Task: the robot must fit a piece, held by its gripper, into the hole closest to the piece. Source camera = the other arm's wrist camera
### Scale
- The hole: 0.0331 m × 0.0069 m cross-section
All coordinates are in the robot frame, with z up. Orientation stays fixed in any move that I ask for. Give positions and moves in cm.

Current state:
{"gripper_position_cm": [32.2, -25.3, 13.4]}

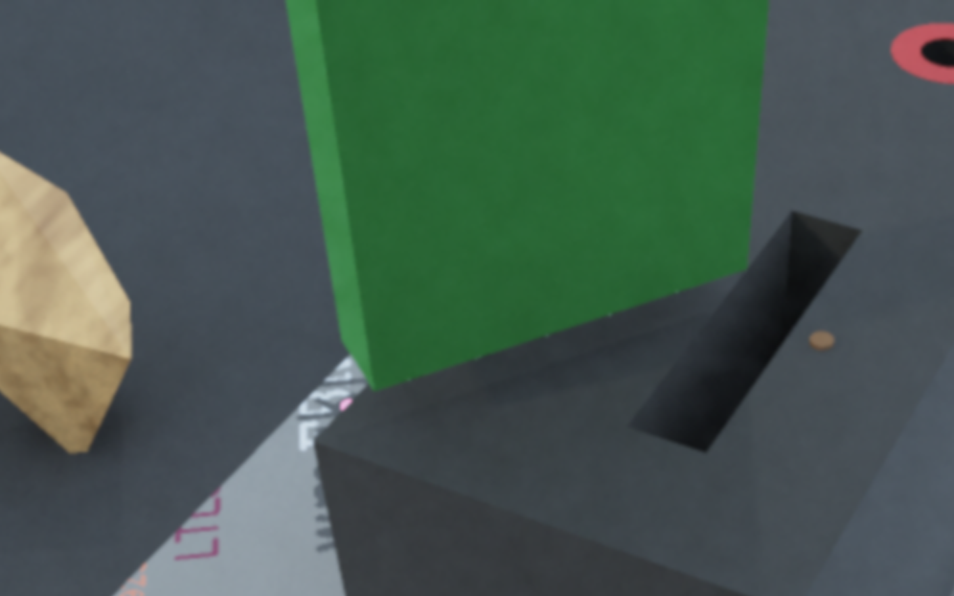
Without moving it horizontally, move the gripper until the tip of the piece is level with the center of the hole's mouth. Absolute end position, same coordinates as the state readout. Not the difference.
[32.2, -25.3, 13.0]
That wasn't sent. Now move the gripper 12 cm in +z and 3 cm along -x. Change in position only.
[-3.0, 0.0, 12.0]
